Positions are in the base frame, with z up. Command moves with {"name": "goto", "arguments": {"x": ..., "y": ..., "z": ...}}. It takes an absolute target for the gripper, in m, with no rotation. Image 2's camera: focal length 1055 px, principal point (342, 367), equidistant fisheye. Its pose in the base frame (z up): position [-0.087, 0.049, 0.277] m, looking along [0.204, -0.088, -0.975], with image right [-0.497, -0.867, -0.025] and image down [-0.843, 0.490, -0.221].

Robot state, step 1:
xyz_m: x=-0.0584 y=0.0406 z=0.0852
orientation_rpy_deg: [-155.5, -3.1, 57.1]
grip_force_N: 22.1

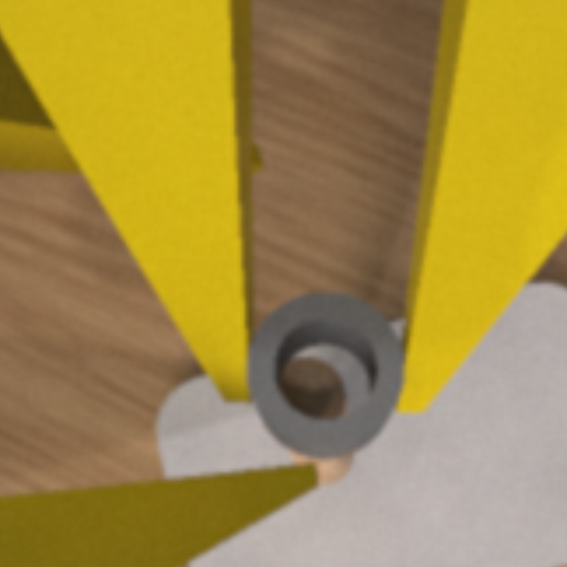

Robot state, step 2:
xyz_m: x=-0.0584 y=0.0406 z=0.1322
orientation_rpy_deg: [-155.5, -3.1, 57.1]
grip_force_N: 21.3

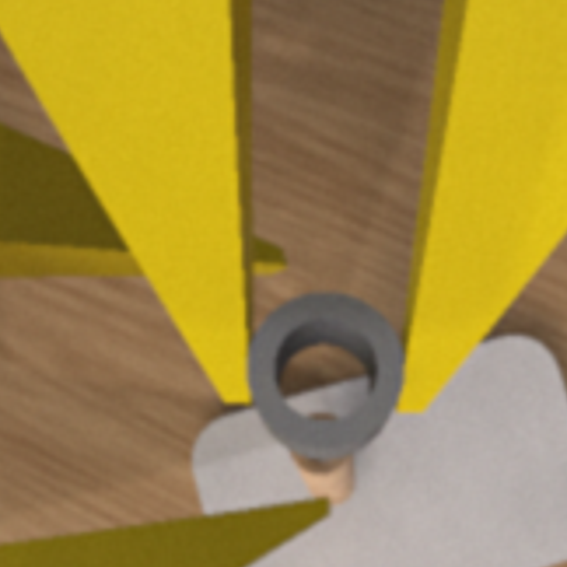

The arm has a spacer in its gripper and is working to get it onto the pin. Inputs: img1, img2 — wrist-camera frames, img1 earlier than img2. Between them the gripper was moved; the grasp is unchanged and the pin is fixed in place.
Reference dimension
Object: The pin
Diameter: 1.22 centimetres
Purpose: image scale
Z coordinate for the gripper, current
0.1322
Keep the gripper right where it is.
{"name": "goto", "arguments": {"x": -0.0584, "y": 0.0406, "z": 0.1322}}
